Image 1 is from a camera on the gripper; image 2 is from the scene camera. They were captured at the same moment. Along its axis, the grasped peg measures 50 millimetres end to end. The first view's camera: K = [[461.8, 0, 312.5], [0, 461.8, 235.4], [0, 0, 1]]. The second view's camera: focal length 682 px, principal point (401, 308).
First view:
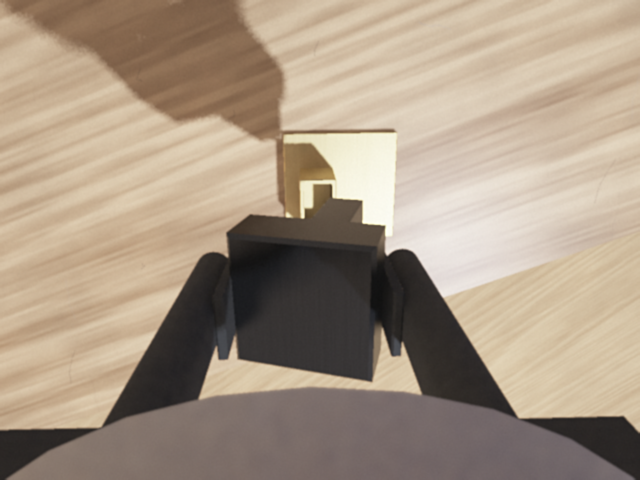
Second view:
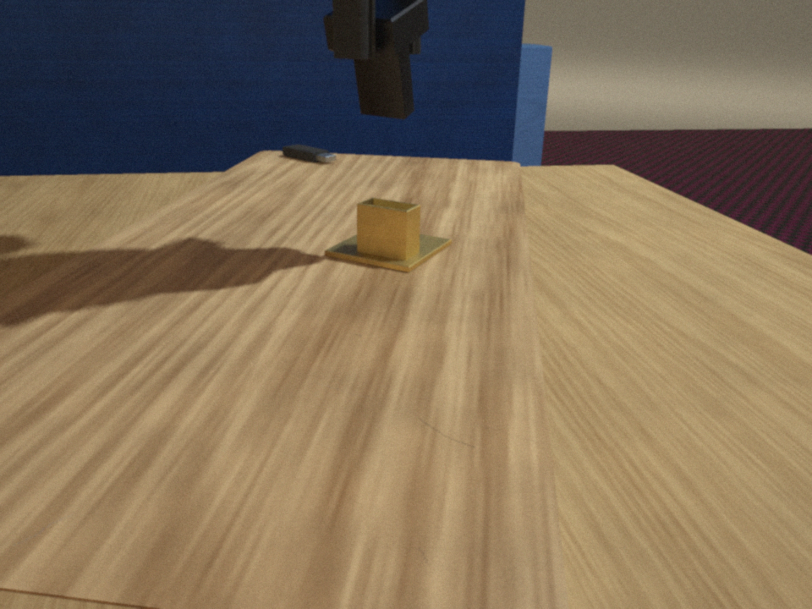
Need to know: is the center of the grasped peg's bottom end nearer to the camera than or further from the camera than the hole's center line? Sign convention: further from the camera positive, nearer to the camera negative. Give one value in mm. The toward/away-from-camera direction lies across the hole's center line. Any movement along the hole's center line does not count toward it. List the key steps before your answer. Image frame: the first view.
The first view: tip at (345, 234), hole at (318, 213)
The second view: tip at (387, 112), hole at (388, 204)
Let g be the gap along the axis, d the offset away from the first view's camera, and s the offset to the right in the first view
s ≈ 8.6 mm
In the first view it looks 7.8 mm out along the axis: 0.29 g + 0.96 d - 0.07 s = 7.8
In the second view it looks 44.4 mm out along the axis: 0.97 g - 0.08 d + 0.24 s = 44.4
Solving: g = 43.3 mm, d = -4.3 mm
Answer: -4.3
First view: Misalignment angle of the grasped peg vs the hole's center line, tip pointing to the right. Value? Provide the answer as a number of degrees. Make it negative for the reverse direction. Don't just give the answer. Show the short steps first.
Tip at (345, 234)
30 mm back along its center line: (321, 274)
If it were straight, that would be at (355, 272)
The difference has a component of 33.6 px to the left
At about 3.8 px/mm, that's 33.6 / 3.8 = 8.8 mm
Its rear end leans asin(8.8 / 30) = 17° that way, so its tip points to the right
Answer: 17
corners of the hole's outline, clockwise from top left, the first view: (303, 183), (332, 183), (332, 241), (304, 242)
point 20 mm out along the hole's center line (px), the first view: (319, 228)
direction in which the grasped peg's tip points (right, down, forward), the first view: [0.28, -0.35, 0.90]
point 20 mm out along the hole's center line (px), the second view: (389, 164)
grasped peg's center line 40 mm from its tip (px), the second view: (378, 28)
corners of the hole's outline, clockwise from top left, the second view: (360, 203), (372, 198), (416, 204), (405, 210)
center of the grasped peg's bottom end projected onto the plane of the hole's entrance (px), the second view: (386, 199)
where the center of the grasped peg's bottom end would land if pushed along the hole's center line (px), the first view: (337, 200)
